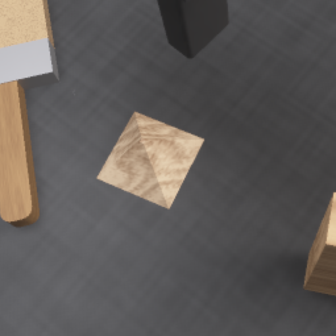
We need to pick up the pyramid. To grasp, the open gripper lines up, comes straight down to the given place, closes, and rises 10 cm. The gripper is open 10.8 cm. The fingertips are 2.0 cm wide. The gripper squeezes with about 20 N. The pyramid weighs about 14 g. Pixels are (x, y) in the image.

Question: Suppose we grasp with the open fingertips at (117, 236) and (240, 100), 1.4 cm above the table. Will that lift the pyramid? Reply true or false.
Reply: false
